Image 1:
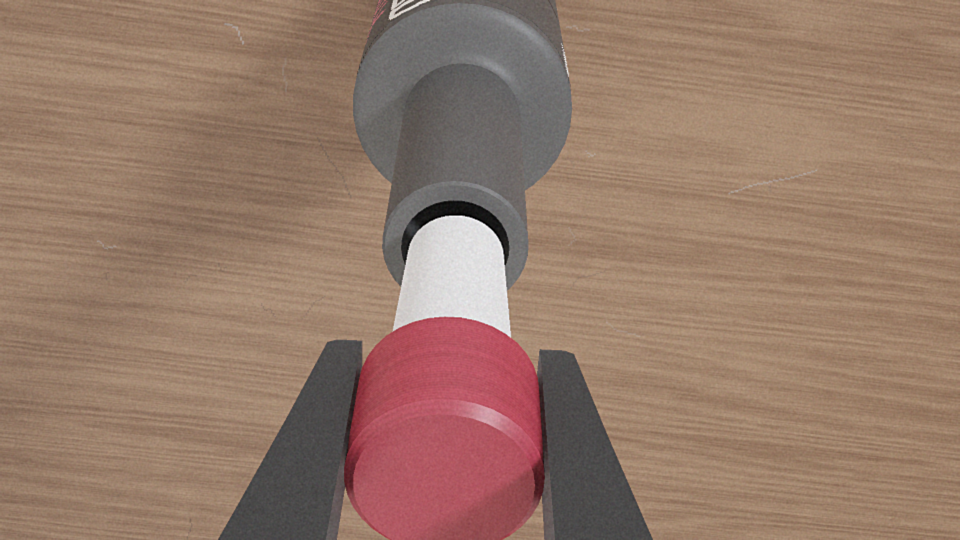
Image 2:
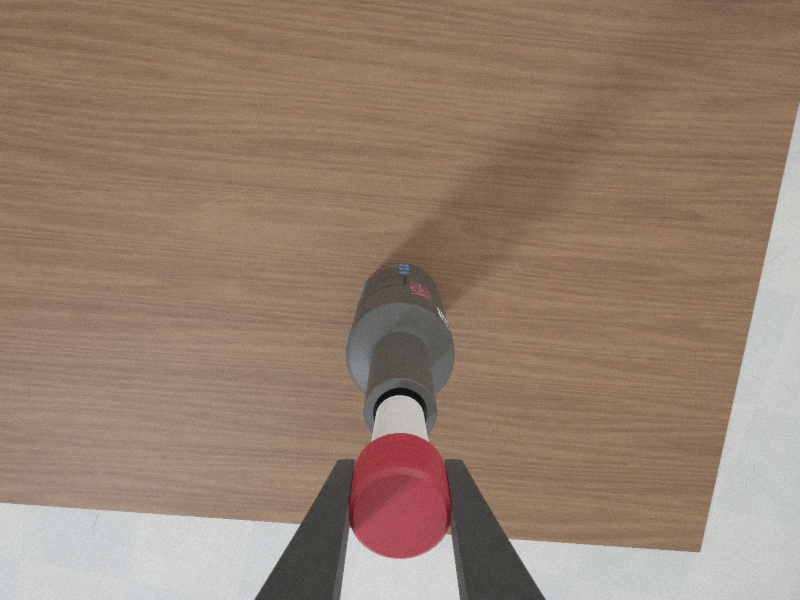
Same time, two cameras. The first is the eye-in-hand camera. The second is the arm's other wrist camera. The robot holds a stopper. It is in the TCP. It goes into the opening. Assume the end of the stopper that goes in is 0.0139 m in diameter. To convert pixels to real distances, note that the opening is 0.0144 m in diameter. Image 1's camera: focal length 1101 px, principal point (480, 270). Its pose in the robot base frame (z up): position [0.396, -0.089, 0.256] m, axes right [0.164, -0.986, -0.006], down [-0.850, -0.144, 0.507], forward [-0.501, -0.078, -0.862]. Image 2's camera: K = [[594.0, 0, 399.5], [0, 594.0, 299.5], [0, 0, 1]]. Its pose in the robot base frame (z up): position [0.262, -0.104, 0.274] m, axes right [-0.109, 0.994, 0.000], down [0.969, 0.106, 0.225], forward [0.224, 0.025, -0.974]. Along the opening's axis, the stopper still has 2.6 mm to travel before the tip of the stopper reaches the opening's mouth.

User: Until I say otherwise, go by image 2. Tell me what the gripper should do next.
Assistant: It's lined up and straight, so guide it straight in.
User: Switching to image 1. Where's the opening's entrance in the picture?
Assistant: (455, 248)
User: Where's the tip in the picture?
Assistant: (455, 258)
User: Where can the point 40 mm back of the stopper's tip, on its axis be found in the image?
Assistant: (445, 459)
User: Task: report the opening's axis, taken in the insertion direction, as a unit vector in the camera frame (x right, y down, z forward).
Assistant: [0.01, -0.51, 0.86]
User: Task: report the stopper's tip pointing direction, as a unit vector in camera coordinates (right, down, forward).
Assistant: [0.01, -0.51, 0.86]
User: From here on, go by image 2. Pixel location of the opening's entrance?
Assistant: (400, 413)
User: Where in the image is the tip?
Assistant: (399, 417)
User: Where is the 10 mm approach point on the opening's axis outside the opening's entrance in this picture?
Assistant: (400, 430)
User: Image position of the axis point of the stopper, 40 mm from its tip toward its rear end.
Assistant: (400, 504)
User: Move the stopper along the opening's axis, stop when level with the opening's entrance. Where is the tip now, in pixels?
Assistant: (399, 413)
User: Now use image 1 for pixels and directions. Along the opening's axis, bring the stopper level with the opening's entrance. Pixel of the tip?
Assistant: (456, 248)
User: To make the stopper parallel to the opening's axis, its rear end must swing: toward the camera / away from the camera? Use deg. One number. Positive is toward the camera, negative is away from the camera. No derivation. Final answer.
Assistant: 0
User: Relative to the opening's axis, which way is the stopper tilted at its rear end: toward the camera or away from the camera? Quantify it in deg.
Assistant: 0°
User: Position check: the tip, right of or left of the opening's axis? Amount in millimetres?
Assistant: Right, 0.1 mm
